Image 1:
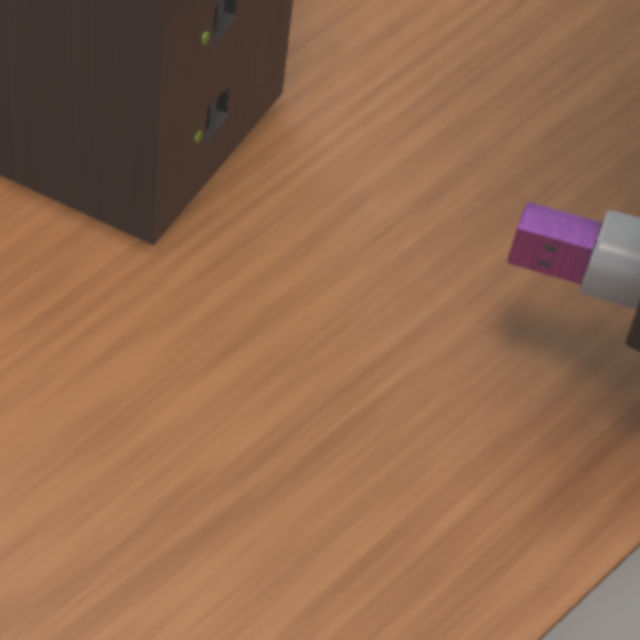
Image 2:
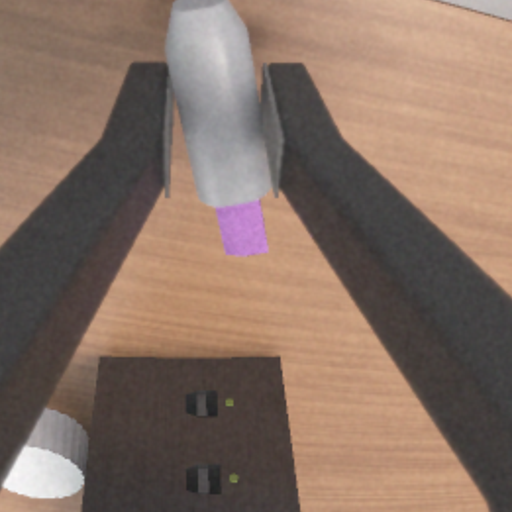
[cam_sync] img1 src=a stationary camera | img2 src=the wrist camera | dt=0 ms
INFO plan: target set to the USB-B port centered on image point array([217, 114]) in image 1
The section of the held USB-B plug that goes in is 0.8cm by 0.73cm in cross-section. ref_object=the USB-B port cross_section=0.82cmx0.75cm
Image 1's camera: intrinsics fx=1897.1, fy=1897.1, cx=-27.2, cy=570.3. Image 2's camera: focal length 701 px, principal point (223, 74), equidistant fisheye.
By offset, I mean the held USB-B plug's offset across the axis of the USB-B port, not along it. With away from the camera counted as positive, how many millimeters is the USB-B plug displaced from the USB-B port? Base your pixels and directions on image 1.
-12.0 mm
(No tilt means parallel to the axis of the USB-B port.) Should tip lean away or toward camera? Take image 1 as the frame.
away
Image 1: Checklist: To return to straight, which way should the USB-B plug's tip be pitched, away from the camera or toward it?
The tip should be pitched 9° away from the camera.
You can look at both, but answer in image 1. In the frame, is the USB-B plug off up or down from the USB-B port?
up
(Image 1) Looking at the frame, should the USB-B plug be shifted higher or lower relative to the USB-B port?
Lower
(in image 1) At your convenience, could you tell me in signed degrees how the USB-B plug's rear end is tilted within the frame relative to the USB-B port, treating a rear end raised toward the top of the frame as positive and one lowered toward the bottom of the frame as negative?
+7°
